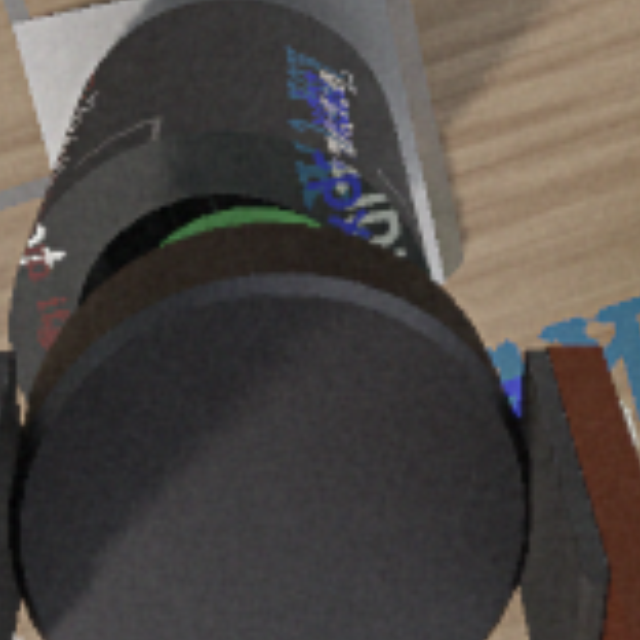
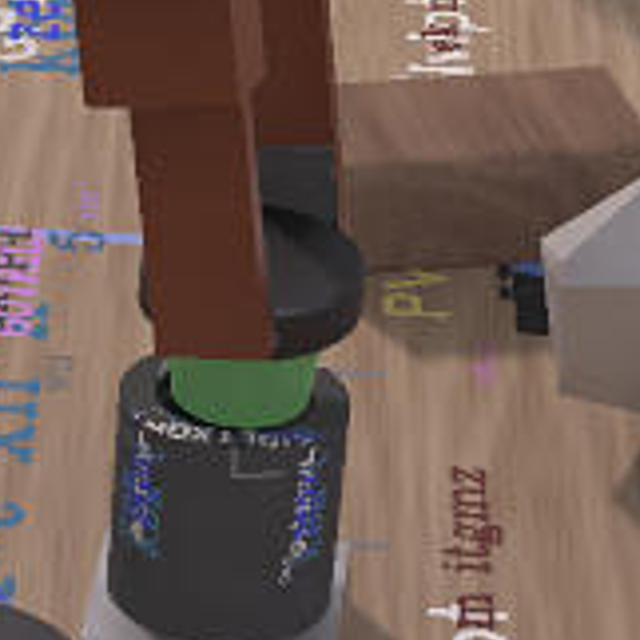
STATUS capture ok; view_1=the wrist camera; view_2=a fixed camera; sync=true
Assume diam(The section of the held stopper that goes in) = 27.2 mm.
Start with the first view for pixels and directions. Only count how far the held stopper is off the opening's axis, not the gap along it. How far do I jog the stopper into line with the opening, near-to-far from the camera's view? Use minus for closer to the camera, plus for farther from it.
+1.8 mm
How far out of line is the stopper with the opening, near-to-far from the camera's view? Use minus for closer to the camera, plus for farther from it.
-1.8 mm
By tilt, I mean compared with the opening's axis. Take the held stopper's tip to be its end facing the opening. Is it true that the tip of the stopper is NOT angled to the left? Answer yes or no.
no
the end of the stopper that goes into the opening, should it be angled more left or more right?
right
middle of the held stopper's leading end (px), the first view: (251,330)
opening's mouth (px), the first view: (223,333)
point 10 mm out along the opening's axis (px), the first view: (220,397)
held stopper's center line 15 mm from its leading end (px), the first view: (263,426)
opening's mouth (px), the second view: (234,394)
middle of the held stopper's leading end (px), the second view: (240,391)
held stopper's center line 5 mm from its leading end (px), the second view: (242,367)
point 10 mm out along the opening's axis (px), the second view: (238,344)
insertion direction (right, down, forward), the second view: [0.01, 0.87, 0.49]
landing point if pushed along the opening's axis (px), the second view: (239,402)
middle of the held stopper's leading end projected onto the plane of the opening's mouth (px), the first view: (251,317)
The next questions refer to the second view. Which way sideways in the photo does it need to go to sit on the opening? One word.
left
